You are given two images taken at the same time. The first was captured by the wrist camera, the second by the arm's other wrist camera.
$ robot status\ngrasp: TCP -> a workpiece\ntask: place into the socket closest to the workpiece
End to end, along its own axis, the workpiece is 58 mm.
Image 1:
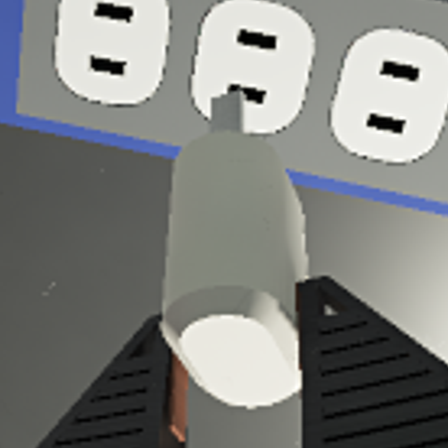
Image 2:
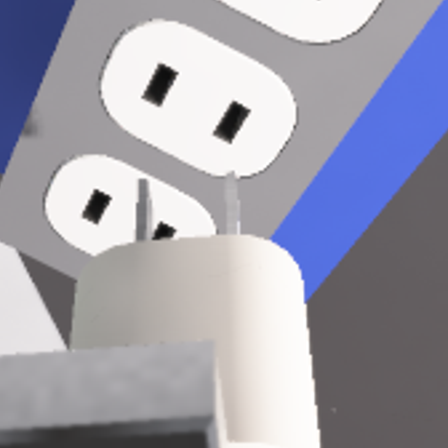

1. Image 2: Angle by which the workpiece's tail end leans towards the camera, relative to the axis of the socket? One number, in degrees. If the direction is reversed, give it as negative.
7

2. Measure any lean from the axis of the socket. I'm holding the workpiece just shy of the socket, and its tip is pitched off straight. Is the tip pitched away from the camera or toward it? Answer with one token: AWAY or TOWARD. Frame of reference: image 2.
AWAY

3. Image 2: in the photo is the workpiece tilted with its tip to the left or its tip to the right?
left

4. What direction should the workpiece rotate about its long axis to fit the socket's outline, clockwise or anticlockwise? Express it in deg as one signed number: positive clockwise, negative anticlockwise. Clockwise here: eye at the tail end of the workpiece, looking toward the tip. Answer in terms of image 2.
29

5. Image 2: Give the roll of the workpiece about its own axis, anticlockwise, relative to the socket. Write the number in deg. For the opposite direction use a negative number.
29
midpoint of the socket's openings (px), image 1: (251, 67)
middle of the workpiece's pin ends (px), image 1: (238, 119)
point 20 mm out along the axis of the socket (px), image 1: (241, 104)
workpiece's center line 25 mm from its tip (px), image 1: (239, 208)
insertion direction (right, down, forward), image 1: [0.12, -0.48, 0.87]
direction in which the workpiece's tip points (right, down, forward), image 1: [0.01, -0.68, 0.73]
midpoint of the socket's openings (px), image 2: (195, 104)
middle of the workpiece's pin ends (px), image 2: (188, 190)
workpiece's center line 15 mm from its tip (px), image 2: (188, 258)
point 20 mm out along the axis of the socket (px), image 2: (160, 185)
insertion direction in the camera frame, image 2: [0.27, -0.70, 0.67]
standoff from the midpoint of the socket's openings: 18.3 mm
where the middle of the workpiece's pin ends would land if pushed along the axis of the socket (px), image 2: (218, 115)
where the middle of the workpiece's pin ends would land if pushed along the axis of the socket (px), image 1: (248, 84)

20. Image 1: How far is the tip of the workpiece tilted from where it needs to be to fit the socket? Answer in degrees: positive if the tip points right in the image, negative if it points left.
-9°
